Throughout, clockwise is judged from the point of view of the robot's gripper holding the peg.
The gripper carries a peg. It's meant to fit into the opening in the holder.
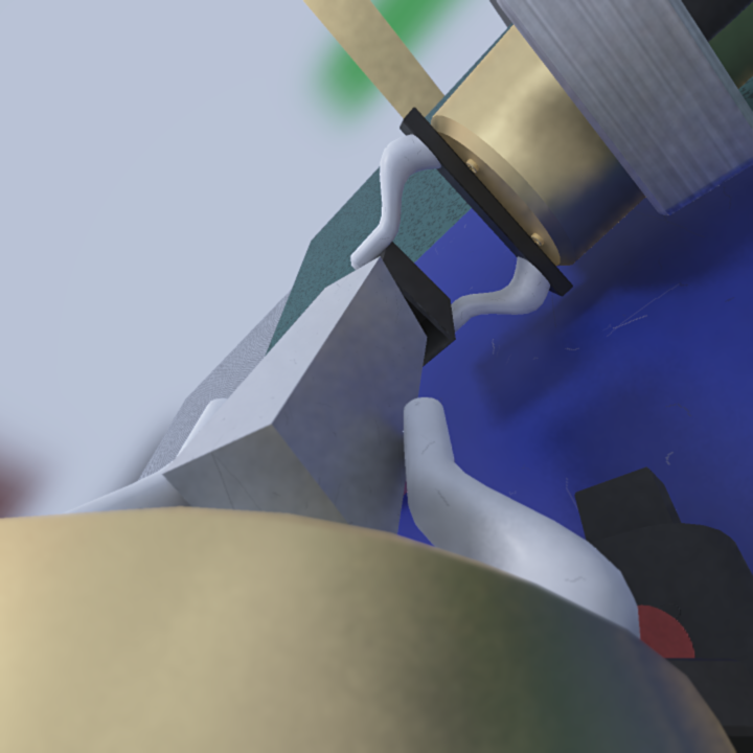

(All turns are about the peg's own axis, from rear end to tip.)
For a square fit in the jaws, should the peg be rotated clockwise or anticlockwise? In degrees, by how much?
Clockwise, 30°
